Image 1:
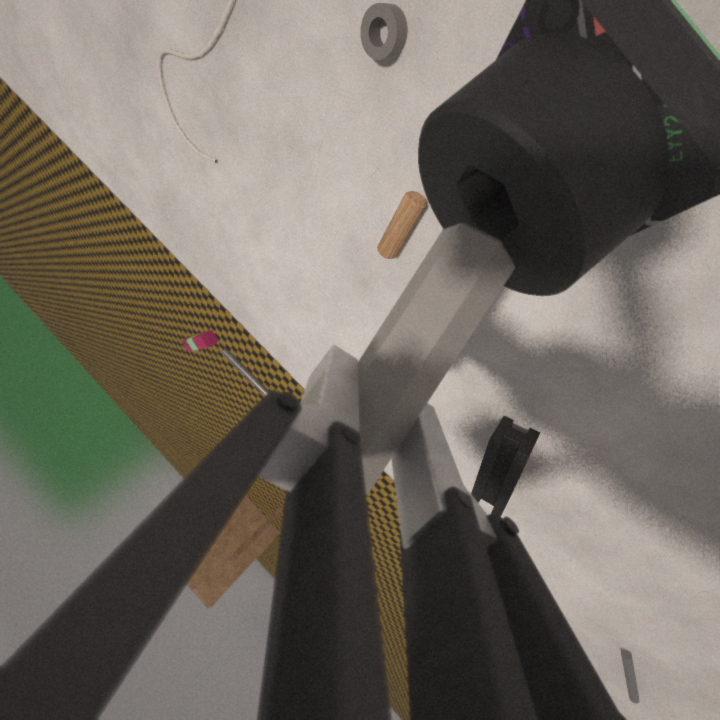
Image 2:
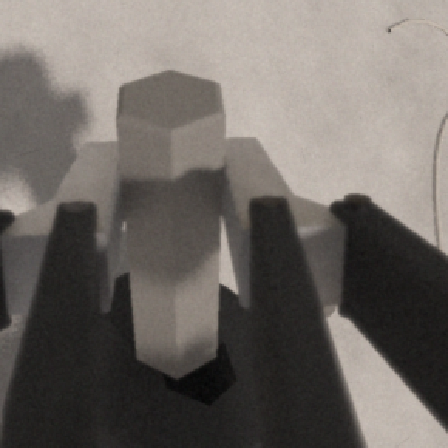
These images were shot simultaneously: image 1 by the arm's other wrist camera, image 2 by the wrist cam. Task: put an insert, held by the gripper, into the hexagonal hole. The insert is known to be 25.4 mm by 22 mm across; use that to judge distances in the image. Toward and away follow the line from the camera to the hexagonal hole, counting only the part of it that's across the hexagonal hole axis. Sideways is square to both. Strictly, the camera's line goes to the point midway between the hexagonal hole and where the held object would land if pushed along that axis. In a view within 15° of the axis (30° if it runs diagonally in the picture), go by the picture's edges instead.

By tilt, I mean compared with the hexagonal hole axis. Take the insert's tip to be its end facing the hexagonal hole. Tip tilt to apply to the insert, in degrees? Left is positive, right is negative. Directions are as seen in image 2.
+16°

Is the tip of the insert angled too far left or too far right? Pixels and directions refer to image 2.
Too far right

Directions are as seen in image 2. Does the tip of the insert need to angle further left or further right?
Further left

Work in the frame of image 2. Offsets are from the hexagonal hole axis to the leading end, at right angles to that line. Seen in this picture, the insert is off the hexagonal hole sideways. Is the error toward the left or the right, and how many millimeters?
Toward the left, 8.1 mm

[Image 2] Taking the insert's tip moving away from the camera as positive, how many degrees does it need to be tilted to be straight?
-8°

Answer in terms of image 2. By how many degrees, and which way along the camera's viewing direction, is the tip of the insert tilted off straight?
8° away from the camera

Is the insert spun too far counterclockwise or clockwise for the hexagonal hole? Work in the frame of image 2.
Clockwise
